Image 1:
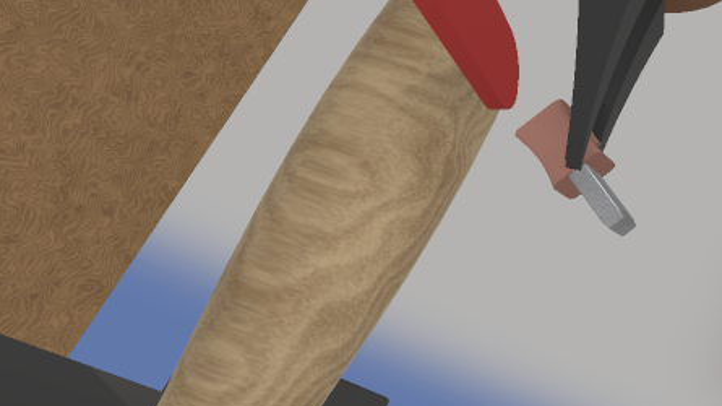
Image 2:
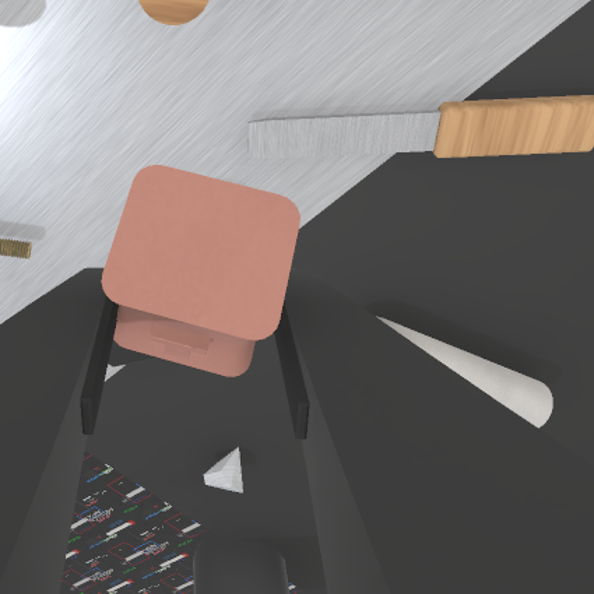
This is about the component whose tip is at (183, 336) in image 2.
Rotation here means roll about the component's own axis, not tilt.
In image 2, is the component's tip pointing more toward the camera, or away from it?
away

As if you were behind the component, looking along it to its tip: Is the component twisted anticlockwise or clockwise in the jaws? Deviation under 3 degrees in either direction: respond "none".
clockwise

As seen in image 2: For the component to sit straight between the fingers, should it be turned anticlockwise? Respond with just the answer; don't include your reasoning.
yes

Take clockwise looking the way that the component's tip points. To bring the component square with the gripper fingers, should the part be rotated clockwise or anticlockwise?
anticlockwise
